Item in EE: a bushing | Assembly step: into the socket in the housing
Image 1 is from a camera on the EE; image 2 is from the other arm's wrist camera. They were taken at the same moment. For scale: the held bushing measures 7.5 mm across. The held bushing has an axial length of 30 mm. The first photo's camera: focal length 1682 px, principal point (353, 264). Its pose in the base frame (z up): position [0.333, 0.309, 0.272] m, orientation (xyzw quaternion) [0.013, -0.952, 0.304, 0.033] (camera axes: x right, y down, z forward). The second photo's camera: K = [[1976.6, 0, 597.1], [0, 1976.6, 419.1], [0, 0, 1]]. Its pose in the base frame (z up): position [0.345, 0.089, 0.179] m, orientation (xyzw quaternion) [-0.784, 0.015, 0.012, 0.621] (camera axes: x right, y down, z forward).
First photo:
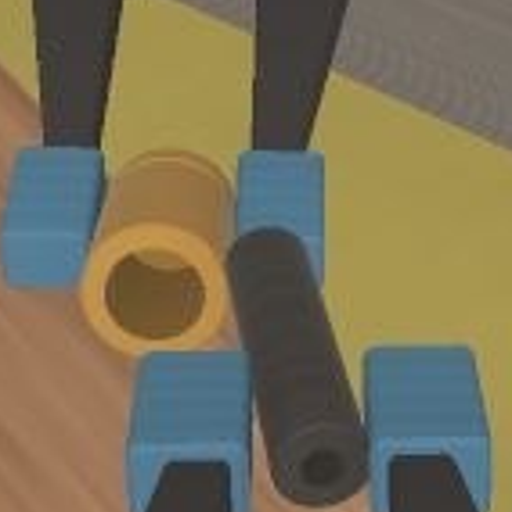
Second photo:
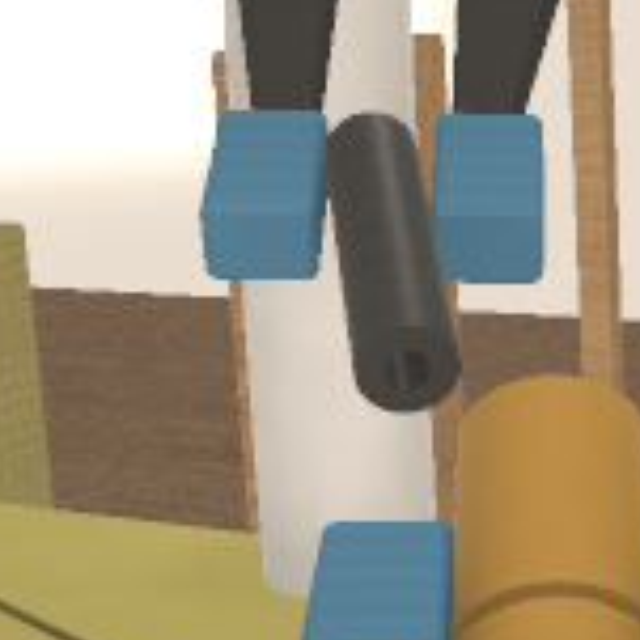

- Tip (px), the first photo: (267, 264)
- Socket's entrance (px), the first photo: (154, 294)
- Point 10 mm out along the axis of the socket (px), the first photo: (145, 340)
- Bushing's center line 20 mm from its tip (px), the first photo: (301, 390)
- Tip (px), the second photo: (407, 370)
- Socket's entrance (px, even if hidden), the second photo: (553, 438)
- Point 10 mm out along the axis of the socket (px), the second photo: (551, 340)
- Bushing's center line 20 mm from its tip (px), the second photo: (381, 218)
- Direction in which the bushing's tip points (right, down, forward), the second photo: [0.18, 0.61, -0.77]
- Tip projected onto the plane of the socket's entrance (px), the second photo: (406, 398)
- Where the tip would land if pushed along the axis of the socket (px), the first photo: (267, 252)
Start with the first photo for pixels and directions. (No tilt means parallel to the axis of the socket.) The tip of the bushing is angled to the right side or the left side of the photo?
It is angled to the left side.
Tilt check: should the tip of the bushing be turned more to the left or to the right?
right
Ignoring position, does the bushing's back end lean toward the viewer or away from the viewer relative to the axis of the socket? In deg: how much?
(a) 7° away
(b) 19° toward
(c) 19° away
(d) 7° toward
a
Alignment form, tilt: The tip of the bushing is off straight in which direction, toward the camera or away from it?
The tip is off straight by 7° toward the camera.
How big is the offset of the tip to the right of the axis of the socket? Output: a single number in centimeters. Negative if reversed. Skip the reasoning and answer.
0.95
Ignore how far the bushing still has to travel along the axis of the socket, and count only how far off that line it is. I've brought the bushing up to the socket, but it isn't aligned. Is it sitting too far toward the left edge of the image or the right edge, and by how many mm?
The right edge, 9.5 mm
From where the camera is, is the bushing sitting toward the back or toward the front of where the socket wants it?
front
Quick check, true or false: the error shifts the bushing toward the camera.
True
